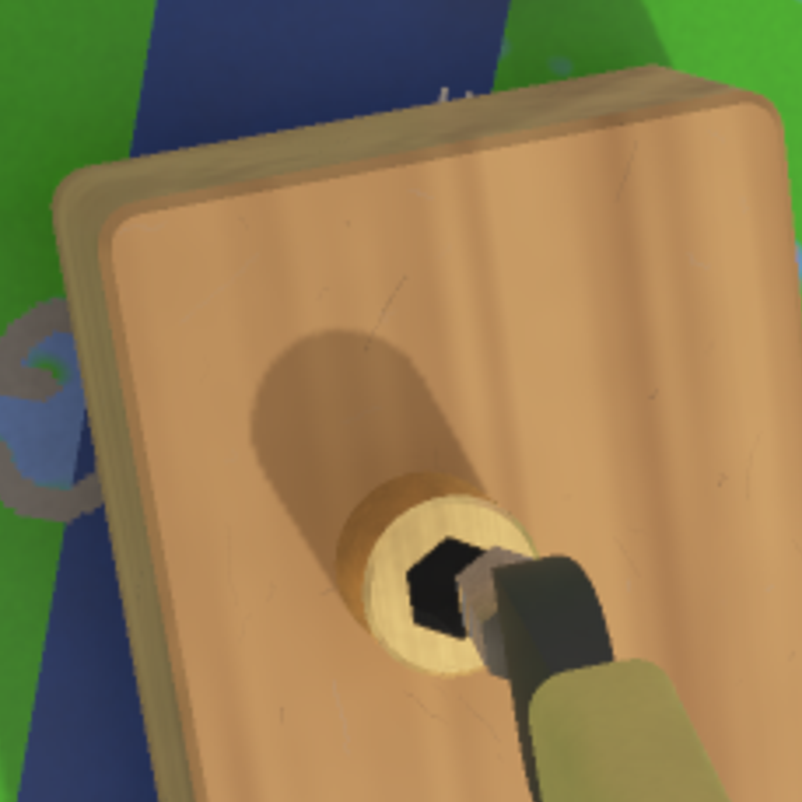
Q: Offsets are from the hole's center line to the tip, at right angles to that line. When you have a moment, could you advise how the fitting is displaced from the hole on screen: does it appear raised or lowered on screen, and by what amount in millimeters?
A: Raised, 2 mm
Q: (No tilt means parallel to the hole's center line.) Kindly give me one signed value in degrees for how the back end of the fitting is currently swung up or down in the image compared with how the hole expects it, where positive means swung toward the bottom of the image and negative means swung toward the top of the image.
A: +2.4°
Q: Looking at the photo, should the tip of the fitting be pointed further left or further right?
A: It should be pointed further left.
